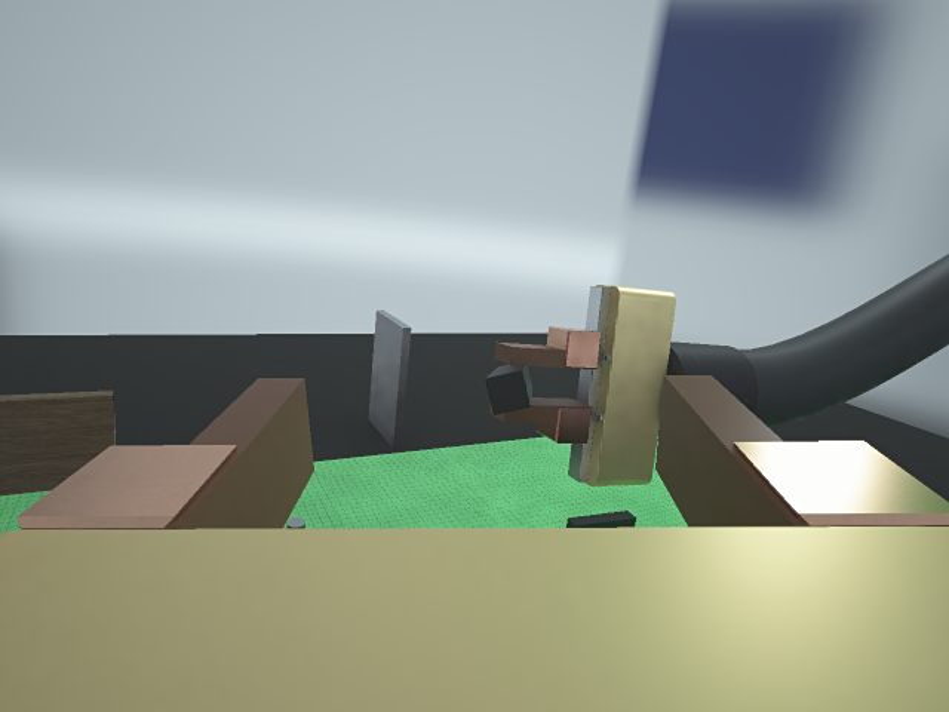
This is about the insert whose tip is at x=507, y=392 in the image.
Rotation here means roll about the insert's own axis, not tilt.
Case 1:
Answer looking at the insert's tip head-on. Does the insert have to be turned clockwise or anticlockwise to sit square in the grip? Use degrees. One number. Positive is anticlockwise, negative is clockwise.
-20

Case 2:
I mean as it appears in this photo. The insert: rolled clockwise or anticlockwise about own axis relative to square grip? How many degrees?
Anticlockwise, 20°

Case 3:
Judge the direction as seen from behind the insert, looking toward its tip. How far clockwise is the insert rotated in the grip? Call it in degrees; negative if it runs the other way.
+20

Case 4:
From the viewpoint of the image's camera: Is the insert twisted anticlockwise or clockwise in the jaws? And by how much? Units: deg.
Anticlockwise, 20°
